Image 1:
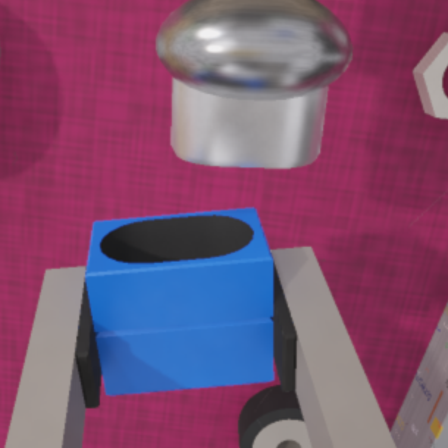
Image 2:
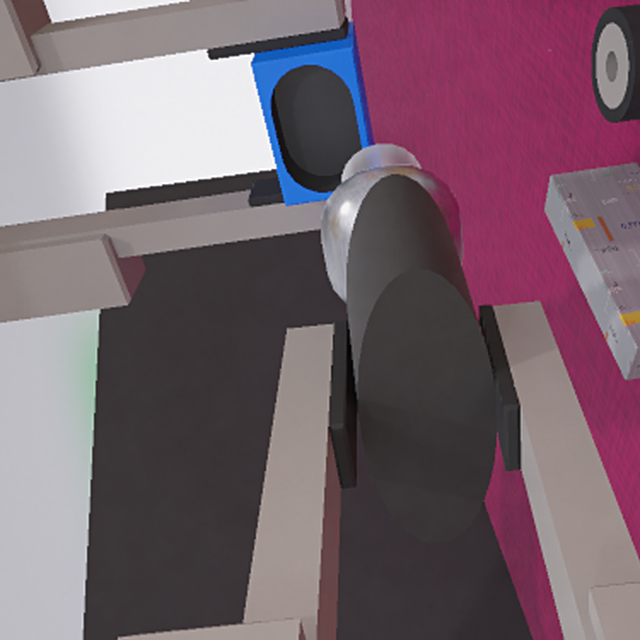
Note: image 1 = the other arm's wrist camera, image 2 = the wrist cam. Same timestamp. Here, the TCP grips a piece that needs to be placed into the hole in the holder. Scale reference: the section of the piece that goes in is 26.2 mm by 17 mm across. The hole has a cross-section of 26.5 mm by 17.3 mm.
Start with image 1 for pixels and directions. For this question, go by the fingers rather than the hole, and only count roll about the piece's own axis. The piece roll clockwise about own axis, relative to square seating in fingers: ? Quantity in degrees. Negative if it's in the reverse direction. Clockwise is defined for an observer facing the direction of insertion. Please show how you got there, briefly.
Across its tip, its midline runs from (175, 151) to (313, 156)
Square in the fingers, that would run from (175, 151) to (313, 156)
So it's rolled about 0°
So: 0
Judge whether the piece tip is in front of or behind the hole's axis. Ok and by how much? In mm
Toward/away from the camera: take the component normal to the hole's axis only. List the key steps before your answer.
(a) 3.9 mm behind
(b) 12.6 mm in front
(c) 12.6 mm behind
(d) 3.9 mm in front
Image 1: tip at (244, 154), hole at (176, 237)
Image 2: tip at (384, 201), hole at (317, 131)
Let g be the gap along the axis, d the offset away from image 1's camera, and s the offset to the right in image 1
s ≈ 12.6 mm
In image 1 it looks 13.6 mm out along the axis: 0.9 g + 0.43 d - 0.02 s = 13.6
In image 2 it looks 15.6 mm across the axis (right is positive): 0.96 d + 0.28 s = 15.6
Solving: g = 9.4 mm, d = 12.6 mm
So: c
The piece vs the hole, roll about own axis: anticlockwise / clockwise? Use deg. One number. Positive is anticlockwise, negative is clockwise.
-3
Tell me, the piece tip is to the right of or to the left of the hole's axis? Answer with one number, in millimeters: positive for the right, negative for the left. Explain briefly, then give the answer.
Tip at (244, 154), hole at (176, 237)
Gap along the axis ≈ 9.4 mm
Pushed straight in, it lands at (246, 203)
Its miss has a component of 71.2 px to the right
Scale that way ≈ 5.63 px/mm
Offset = 71.2 / 5.63 = 12.6 mm
So: +12.6
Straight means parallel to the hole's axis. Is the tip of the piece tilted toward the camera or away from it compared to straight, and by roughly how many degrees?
Toward the camera, 4°
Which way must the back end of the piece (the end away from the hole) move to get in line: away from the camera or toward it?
Toward it
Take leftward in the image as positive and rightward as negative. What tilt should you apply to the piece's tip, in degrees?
-6°
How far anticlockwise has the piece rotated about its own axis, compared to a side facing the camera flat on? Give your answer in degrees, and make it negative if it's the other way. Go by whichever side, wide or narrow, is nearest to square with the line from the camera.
+6
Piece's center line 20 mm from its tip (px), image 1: (254, 31)
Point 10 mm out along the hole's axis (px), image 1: (171, 182)
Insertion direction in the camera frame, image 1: [0.07, 0.83, 0.56]
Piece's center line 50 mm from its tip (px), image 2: (413, 346)
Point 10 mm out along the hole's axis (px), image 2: (315, 147)
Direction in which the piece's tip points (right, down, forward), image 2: [-0.12, -0.68, 0.72]
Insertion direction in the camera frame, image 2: [-0.05, -0.61, 0.79]
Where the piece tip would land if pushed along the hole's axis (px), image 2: (383, 184)
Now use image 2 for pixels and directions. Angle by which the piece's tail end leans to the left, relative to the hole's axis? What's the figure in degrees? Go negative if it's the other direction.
-4
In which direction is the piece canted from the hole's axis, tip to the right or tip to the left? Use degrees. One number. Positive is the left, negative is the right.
+4
